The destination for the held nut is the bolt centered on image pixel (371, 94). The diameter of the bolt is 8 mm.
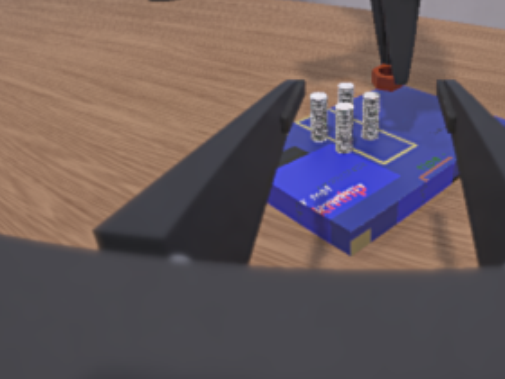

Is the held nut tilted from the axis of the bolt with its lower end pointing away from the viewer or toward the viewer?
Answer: away
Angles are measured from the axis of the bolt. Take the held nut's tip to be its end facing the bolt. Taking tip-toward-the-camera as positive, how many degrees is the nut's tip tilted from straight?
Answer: -8 degrees
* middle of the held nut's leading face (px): (386, 84)
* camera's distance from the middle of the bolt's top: 22.4 cm
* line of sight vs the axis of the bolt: 68°
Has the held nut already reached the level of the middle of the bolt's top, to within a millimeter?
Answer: no
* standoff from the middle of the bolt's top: 4.6 mm
